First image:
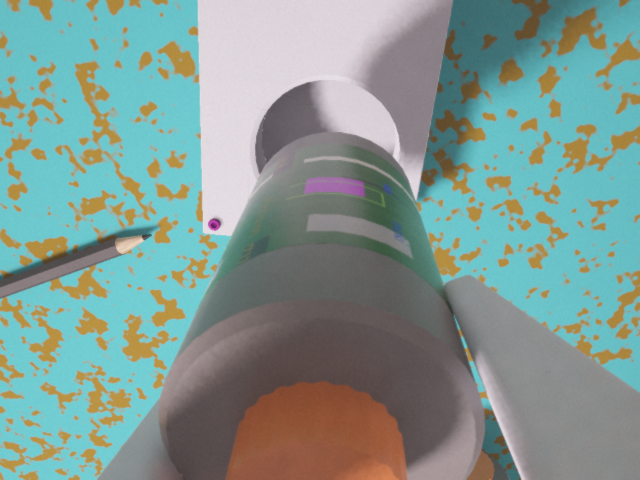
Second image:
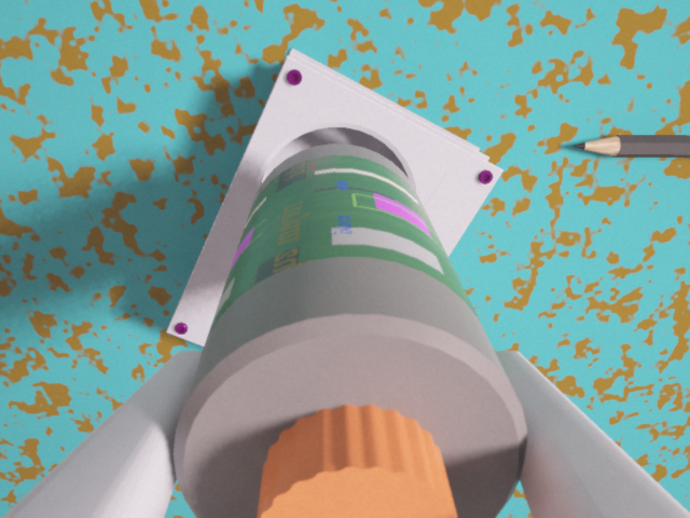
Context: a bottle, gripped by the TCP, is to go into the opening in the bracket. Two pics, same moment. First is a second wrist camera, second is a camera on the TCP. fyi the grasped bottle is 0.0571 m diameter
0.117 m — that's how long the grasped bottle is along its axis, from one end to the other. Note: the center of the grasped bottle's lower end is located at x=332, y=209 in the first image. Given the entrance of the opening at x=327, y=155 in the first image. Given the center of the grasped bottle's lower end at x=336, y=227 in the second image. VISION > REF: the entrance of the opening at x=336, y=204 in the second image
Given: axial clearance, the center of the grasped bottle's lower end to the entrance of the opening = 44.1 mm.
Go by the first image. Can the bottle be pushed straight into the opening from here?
No. Shift the bottle 3.8 mm left and 6.2 mm toward the camera. Then push it straight in.
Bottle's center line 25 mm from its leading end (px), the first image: x=331, y=240
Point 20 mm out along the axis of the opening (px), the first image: x=325, y=170
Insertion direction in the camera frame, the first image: [0.04, -0.45, 0.89]
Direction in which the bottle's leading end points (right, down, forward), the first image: [0.04, -0.44, 0.89]
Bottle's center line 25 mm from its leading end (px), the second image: x=338, y=260
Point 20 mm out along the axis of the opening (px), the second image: x=337, y=221
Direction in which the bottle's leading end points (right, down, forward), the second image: [-0.04, -0.43, 0.90]
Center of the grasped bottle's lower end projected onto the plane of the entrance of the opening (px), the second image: x=334, y=187
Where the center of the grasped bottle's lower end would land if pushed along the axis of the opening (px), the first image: x=334, y=169
